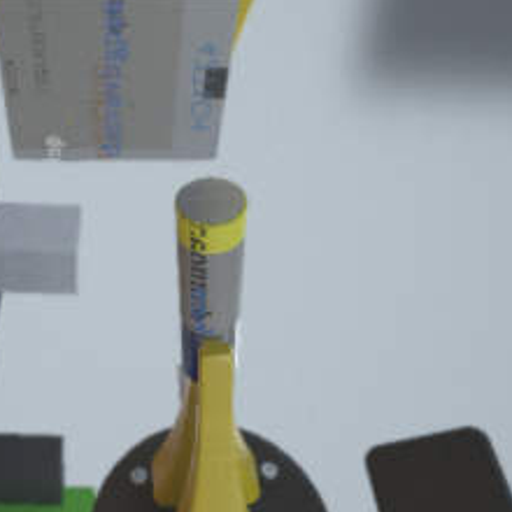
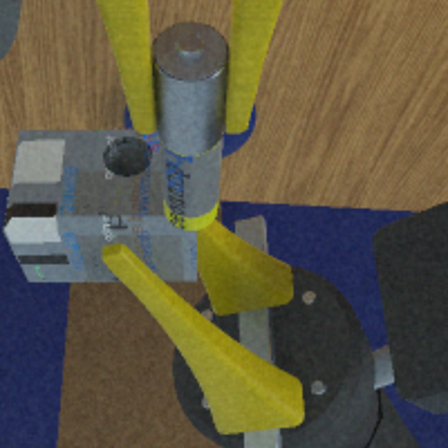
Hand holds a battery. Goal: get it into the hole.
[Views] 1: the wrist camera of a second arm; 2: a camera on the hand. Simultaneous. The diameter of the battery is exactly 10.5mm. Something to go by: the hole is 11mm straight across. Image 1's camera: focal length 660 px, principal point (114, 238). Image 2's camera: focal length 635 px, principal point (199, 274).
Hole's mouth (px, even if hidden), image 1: (87, 105)
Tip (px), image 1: (210, 199)
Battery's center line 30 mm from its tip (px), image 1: (209, 320)
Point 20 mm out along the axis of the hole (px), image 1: (90, 199)
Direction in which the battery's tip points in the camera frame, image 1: [-0.10, -0.68, -0.73]
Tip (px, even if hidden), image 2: (191, 208)
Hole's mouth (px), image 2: (127, 156)
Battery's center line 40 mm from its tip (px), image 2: (190, 70)
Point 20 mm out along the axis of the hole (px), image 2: (117, 89)
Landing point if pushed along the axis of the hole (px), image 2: (191, 225)
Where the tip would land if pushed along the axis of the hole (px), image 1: (215, 166)
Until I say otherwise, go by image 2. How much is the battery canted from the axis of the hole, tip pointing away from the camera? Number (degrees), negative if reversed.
6
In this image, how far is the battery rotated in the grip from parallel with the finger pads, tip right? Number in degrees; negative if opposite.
0
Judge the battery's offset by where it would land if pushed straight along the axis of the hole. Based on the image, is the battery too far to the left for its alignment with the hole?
No
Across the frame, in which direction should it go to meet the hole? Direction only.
left
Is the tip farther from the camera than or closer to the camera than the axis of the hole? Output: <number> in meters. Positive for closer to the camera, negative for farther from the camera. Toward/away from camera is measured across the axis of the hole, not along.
0.0194
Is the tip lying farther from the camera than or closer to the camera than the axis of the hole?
Closer
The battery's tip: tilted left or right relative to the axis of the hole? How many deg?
0°
